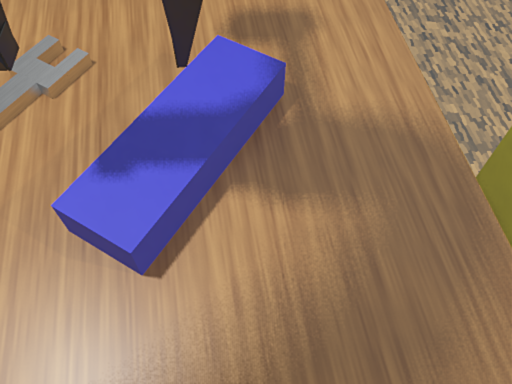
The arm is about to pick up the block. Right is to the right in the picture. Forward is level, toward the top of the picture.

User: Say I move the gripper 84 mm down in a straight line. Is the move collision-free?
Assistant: No
